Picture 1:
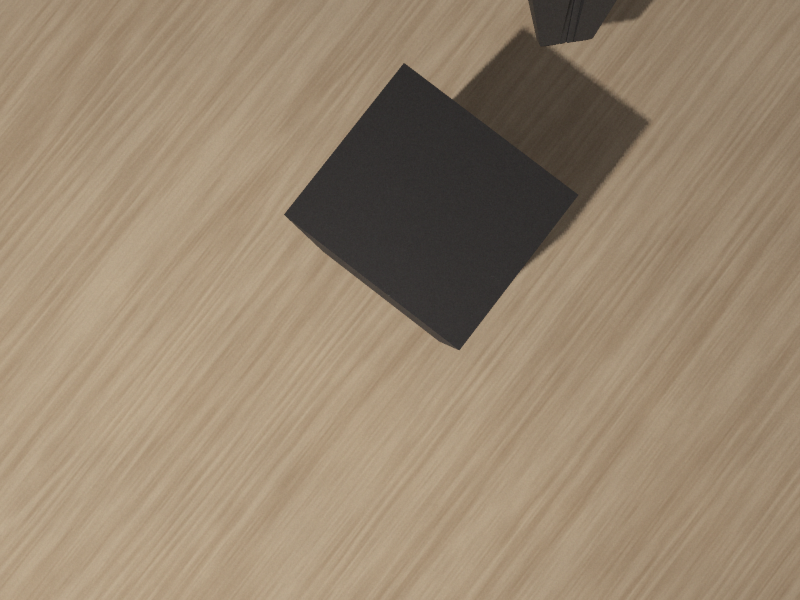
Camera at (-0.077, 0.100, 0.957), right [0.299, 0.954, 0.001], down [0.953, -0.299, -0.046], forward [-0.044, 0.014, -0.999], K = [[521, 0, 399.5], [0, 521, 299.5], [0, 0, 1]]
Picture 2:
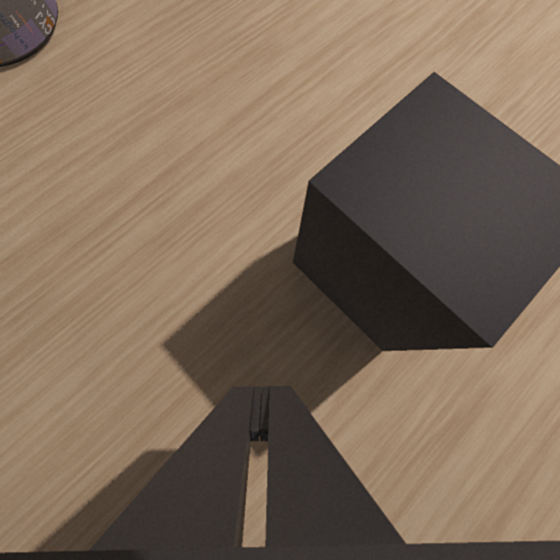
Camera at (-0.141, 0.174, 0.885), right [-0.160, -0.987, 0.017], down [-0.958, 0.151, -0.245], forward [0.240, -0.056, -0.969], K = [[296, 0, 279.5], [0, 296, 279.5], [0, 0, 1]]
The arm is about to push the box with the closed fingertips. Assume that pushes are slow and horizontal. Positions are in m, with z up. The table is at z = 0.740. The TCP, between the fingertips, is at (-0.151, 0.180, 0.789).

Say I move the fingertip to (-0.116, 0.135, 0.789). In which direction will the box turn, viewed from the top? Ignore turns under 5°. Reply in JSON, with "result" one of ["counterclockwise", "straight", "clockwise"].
{"result": "straight"}
